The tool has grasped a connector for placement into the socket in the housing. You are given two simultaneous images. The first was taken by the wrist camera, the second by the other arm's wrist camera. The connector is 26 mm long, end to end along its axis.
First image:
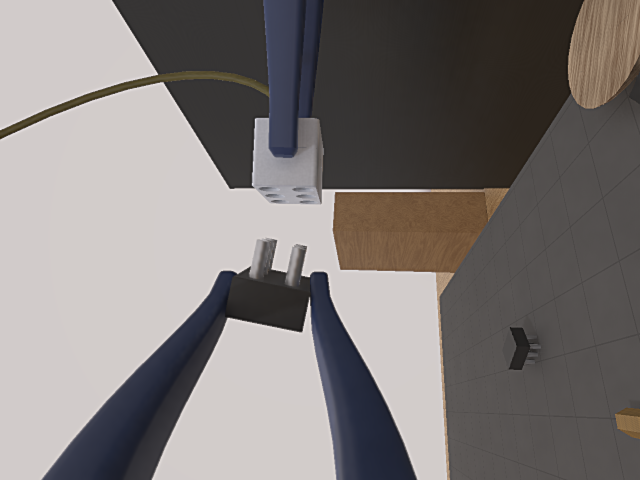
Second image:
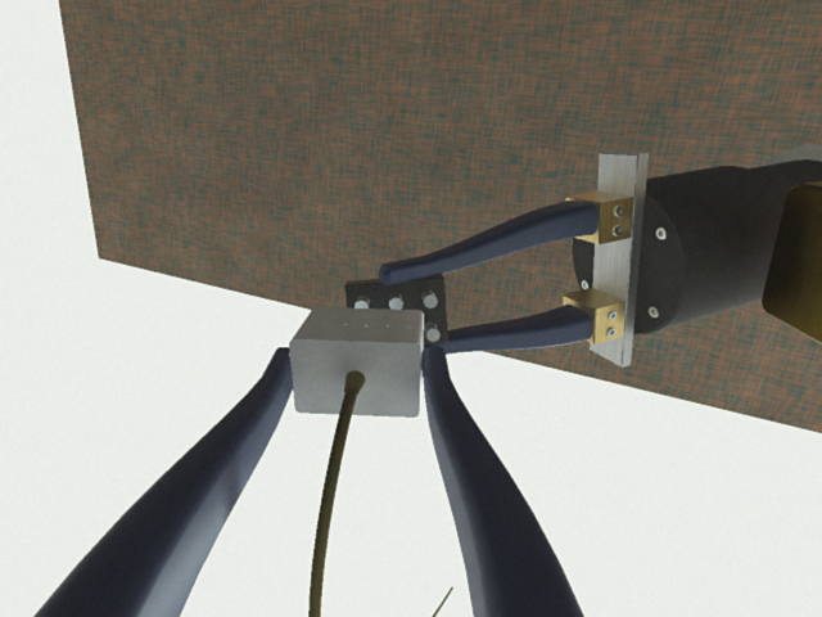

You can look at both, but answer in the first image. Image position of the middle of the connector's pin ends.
(284, 243)
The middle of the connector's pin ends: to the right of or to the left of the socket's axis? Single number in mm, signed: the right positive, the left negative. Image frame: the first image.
-1.7
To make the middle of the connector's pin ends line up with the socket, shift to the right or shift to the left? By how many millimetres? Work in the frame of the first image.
Right, 1.7 mm
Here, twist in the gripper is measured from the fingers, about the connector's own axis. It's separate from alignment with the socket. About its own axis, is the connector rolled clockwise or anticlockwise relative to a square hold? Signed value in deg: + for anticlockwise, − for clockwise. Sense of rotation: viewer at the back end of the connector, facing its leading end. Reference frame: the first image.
1
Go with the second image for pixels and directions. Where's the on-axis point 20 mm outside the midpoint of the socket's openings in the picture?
(376, 317)
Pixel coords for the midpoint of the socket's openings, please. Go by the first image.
(290, 196)
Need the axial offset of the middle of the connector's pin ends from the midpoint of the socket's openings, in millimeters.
18.7 mm
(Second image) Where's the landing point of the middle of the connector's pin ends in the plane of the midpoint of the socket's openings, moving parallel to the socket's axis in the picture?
(392, 344)
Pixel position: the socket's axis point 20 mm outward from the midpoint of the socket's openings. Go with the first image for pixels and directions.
(288, 248)
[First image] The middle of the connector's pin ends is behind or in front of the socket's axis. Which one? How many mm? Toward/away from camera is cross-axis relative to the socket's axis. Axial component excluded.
In front, 7.5 mm
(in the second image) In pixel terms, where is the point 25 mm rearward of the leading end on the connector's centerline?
(397, 308)
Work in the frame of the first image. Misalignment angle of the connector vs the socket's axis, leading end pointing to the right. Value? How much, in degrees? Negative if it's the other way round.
10
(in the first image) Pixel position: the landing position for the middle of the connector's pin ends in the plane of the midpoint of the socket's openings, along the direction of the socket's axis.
(286, 192)
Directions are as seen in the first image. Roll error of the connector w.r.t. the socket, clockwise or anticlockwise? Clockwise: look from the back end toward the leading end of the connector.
Clockwise
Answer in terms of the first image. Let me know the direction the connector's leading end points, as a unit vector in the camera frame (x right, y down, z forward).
[0.21, -0.98, -0.02]
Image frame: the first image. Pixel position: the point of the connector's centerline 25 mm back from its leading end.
(270, 310)
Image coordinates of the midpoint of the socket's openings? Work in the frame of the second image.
(368, 341)
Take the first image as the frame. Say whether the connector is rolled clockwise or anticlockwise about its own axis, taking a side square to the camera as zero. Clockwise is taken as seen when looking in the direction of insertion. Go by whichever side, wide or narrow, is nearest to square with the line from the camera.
Anticlockwise
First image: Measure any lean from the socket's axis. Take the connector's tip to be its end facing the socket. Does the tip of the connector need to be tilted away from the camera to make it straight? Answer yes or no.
yes
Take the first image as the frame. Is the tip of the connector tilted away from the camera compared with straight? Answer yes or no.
no
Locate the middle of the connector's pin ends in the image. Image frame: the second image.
(397, 321)
